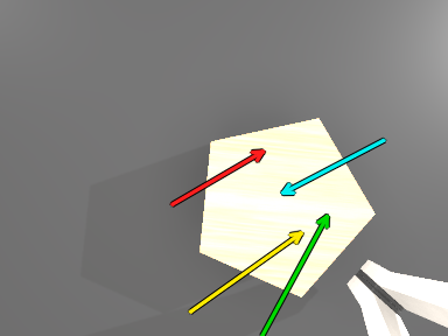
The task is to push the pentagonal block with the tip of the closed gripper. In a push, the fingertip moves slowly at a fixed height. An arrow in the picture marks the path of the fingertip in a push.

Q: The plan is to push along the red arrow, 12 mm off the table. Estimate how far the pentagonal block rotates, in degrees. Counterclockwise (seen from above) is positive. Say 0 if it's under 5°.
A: -36
